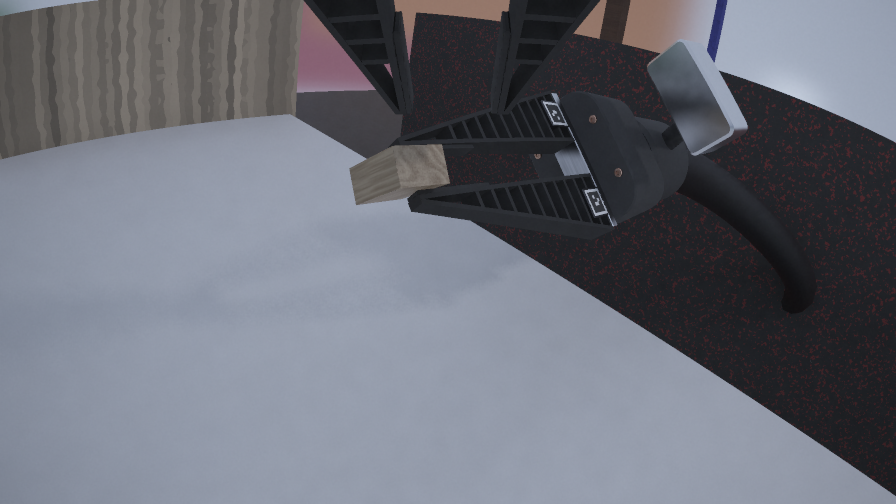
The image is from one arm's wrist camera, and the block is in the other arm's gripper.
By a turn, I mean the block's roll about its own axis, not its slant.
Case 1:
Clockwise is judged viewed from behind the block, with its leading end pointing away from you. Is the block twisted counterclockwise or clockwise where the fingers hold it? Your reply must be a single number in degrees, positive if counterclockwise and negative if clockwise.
14
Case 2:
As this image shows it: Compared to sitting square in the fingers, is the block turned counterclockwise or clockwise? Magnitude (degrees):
clockwise, 14°
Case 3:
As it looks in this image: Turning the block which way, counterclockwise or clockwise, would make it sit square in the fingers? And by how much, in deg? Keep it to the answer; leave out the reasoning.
counterclockwise, 14°
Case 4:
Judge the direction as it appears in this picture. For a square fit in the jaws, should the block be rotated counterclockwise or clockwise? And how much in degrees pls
counterclockwise, 14°
